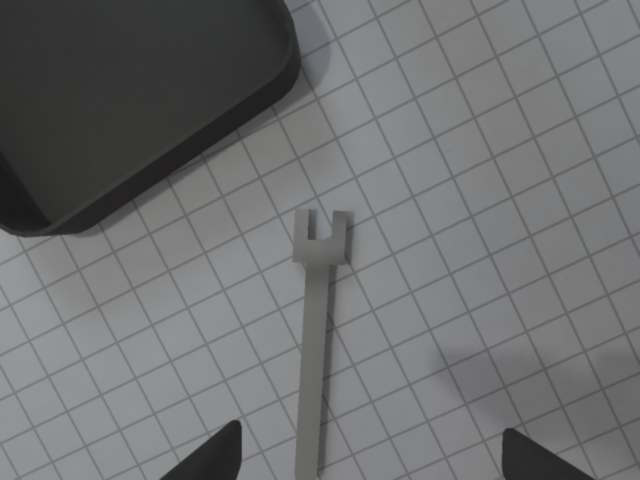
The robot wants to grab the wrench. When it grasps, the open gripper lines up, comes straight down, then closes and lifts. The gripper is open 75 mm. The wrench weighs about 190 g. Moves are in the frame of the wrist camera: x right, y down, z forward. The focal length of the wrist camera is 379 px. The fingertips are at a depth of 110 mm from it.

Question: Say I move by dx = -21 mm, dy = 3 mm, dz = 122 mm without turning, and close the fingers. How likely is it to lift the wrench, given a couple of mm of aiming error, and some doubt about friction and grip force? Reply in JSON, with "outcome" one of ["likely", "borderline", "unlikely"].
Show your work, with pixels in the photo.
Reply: Open fingertips: [248, 341] and [371, 344]
Their height above the table: 13 mm
Way in: clear.
Between the pads: nothing. They close 5 mm short of it.
Answer: {"outcome": "unlikely"}

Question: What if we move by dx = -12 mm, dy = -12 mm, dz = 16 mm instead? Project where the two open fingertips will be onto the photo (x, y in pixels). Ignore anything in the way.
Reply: [217, 382] and [442, 387]
